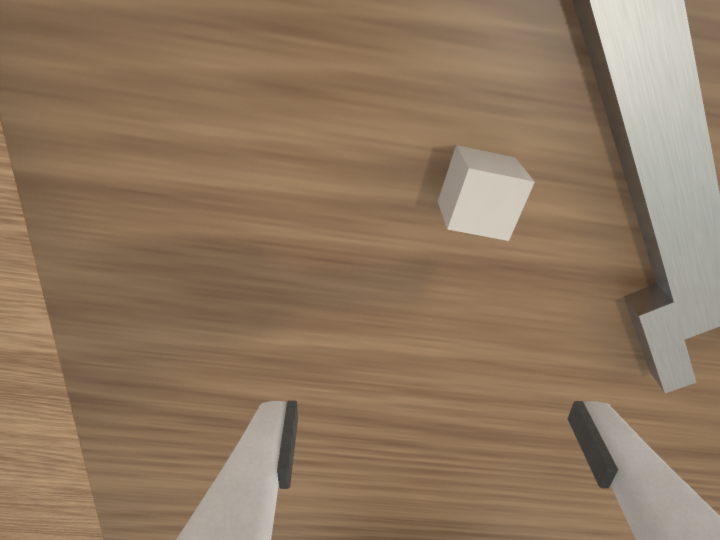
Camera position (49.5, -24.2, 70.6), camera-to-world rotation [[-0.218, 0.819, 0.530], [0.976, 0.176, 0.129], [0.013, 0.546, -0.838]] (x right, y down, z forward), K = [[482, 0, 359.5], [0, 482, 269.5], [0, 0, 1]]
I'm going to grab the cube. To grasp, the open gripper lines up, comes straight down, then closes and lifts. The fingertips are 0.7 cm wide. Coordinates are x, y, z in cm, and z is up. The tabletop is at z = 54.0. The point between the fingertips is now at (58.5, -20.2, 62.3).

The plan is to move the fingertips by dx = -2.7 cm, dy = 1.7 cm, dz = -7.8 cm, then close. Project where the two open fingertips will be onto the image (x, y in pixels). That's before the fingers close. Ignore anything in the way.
(375, 195) and (564, 197)

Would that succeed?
Yes.

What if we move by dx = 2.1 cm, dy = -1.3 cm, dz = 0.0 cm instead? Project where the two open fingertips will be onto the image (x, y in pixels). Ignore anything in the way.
(239, 451) and (492, 451)

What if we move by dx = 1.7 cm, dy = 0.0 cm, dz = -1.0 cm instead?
(292, 418) and (530, 419)

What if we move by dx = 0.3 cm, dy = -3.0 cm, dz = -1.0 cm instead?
(187, 371) and (447, 372)

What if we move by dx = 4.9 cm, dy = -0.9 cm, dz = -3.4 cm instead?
(260, 423) and (450, 423)

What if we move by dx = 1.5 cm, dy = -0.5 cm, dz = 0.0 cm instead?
(272, 443) and (529, 443)

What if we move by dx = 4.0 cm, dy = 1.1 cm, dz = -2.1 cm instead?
(317, 443) and (522, 443)

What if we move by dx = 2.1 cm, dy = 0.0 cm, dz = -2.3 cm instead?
(294, 395) and (512, 396)
